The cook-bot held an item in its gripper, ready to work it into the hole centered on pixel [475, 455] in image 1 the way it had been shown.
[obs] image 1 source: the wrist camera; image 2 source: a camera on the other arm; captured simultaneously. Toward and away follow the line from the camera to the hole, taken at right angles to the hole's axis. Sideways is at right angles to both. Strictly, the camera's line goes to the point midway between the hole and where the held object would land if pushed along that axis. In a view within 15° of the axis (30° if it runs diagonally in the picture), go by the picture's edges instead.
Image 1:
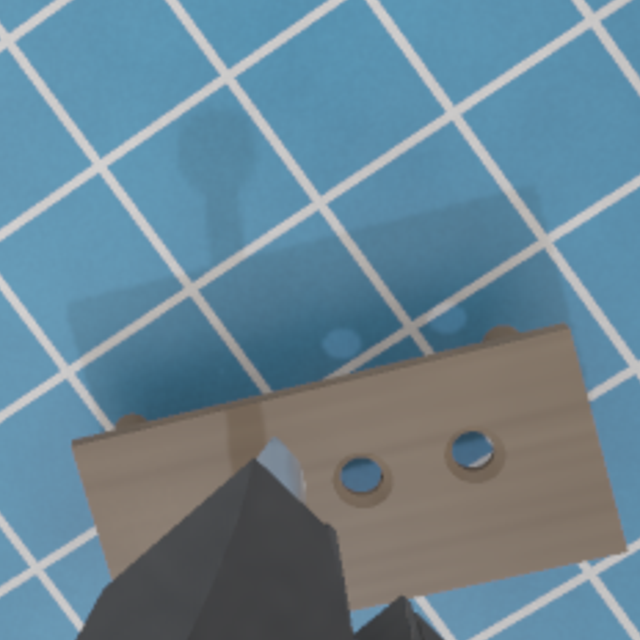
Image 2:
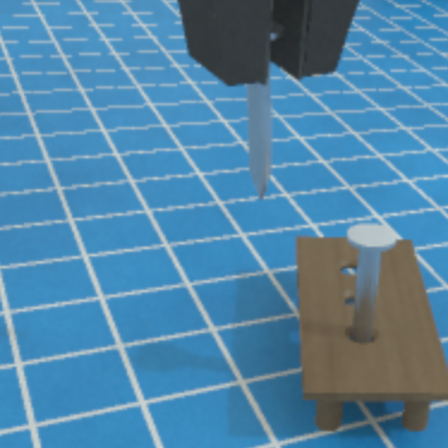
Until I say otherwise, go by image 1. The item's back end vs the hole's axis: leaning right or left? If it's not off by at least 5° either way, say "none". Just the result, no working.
none

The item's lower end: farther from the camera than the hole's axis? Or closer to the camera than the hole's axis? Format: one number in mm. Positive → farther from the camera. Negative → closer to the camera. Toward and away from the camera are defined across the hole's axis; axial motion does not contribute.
-22.3

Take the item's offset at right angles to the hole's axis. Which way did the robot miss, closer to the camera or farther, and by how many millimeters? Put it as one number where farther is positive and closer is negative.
-22.3 mm

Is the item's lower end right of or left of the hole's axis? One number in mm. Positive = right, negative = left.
-18.4

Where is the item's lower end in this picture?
[274, 439]

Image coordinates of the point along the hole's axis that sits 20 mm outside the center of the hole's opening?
[531, 561]

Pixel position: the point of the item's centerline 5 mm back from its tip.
[277, 465]

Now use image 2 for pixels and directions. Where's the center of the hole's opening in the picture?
[351, 266]

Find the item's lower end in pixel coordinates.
[261, 199]

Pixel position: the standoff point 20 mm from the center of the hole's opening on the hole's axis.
[359, 186]

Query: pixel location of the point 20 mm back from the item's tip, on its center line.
[259, 100]

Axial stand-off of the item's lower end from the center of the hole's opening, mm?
25.7 mm

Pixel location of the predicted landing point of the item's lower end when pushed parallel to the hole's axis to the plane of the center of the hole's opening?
[256, 314]

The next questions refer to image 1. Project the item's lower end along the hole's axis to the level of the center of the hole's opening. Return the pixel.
[256, 328]
